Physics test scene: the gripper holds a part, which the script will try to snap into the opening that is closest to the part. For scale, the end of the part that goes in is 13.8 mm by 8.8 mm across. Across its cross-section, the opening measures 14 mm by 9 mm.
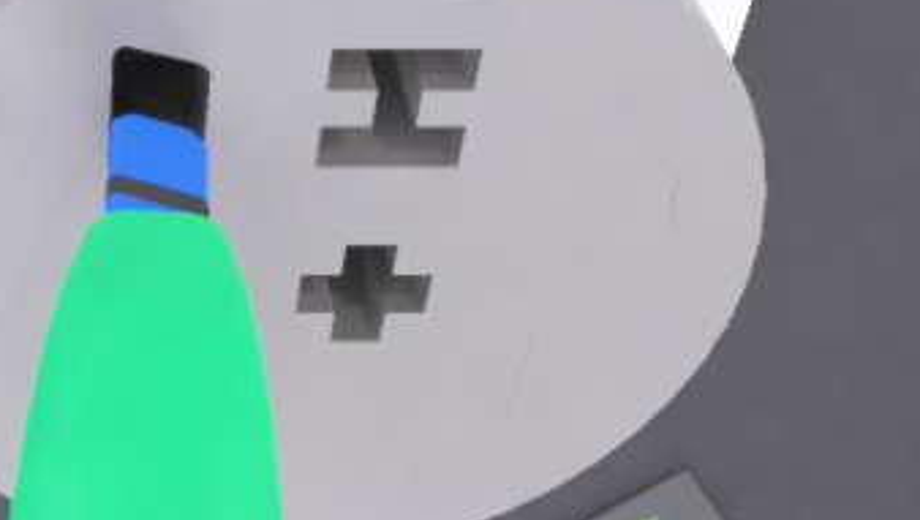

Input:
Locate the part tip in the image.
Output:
x=157, y=160
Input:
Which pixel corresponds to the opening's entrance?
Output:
x=158, y=109
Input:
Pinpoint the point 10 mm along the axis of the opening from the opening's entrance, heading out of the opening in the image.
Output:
x=166, y=177
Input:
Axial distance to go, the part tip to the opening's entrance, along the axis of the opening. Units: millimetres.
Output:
4 mm
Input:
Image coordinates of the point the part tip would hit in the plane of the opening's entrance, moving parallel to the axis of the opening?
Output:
x=155, y=136
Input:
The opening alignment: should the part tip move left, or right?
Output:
Right
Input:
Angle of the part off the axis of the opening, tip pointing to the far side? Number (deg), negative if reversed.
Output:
+1
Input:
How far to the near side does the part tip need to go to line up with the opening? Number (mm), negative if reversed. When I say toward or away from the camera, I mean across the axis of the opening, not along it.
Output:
+3
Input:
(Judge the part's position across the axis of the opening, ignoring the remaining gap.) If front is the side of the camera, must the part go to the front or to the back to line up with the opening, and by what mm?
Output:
To the front, 3 mm.
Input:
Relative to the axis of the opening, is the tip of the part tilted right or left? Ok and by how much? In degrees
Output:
5° right
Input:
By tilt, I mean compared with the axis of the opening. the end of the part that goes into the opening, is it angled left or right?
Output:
right
